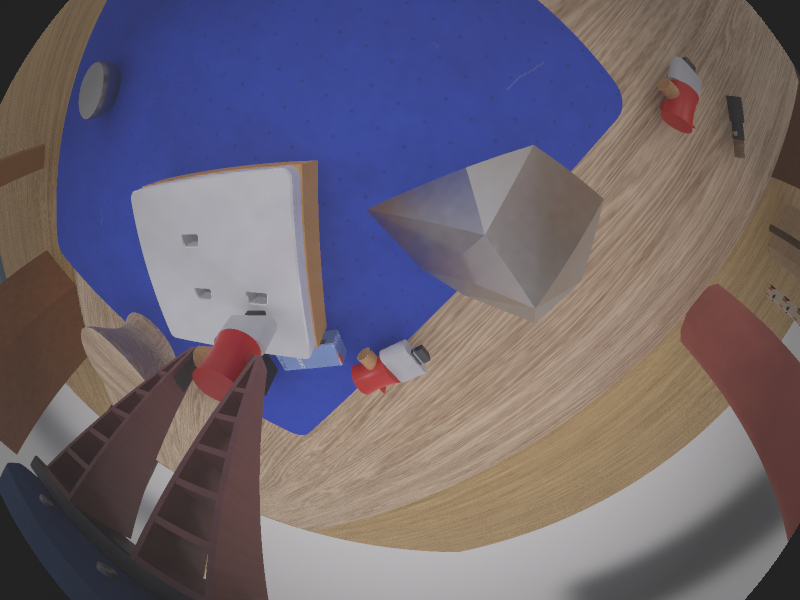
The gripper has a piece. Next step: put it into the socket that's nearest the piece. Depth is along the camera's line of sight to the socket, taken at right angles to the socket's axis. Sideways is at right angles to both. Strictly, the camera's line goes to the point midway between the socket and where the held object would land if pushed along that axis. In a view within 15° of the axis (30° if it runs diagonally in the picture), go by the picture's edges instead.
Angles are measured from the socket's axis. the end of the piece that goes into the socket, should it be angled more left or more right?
right
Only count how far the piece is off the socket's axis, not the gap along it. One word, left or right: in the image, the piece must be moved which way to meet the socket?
left
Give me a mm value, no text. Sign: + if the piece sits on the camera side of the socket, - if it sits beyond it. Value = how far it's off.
-7.6
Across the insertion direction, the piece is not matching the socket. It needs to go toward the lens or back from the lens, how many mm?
Toward the lens, 7.6 mm.
